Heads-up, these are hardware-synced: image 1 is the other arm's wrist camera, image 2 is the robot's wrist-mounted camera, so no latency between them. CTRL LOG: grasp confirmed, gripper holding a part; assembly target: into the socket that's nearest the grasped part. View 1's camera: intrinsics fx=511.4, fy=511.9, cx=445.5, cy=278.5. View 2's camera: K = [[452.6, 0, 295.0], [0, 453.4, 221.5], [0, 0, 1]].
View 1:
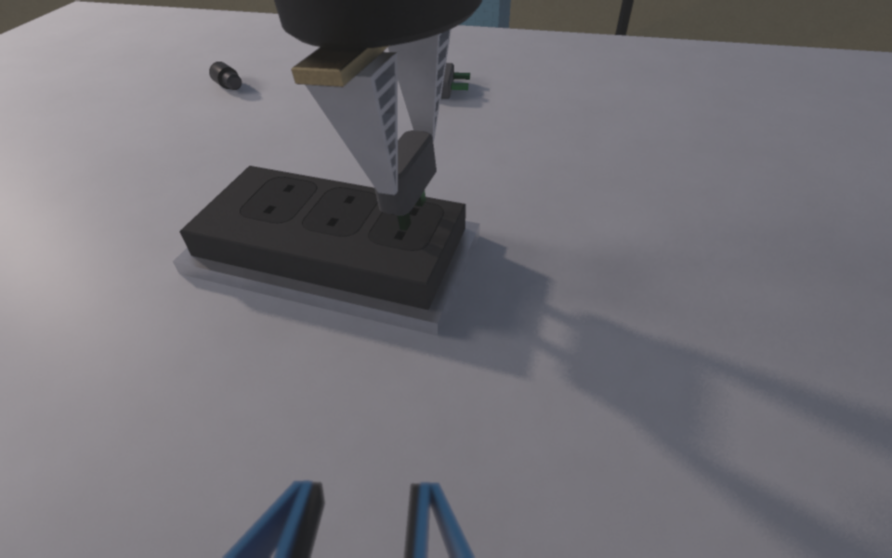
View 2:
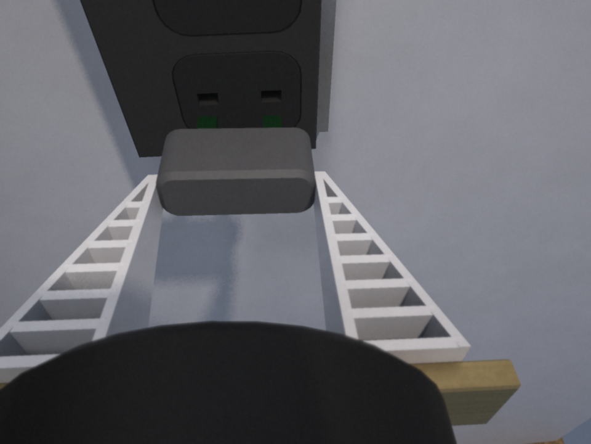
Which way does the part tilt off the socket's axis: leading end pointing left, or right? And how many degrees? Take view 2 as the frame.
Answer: 1° right
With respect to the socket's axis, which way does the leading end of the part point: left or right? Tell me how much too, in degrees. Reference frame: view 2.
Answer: 1° right
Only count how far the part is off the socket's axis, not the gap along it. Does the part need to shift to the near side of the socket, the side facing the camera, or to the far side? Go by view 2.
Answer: near
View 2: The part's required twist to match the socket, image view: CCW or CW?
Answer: CCW
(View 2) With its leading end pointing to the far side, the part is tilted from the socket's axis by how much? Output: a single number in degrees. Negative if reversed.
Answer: 5
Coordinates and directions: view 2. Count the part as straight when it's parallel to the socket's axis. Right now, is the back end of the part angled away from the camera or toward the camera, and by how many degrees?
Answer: Toward the camera, 5 degrees
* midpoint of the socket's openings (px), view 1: [407, 223]
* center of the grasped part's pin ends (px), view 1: [413, 215]
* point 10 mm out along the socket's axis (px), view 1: [405, 208]
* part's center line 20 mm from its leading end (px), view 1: [408, 184]
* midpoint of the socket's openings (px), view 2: [239, 97]
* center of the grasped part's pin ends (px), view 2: [240, 119]
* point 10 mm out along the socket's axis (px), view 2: [239, 116]
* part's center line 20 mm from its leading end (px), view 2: [239, 156]
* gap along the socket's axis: 6.6 mm
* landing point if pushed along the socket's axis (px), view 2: [240, 108]
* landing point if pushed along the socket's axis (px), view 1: [414, 224]
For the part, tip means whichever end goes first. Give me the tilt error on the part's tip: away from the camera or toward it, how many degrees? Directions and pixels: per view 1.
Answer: Toward the camera, 2°
